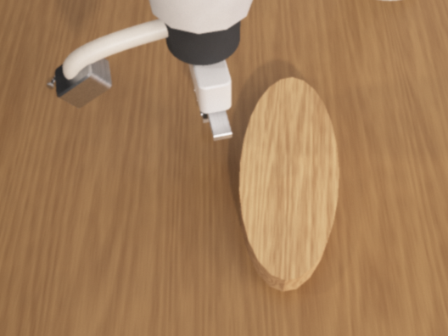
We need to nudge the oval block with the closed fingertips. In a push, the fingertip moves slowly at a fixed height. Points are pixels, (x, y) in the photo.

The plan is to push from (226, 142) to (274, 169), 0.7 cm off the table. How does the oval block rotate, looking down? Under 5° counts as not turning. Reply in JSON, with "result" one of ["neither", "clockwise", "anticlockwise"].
{"result": "neither"}
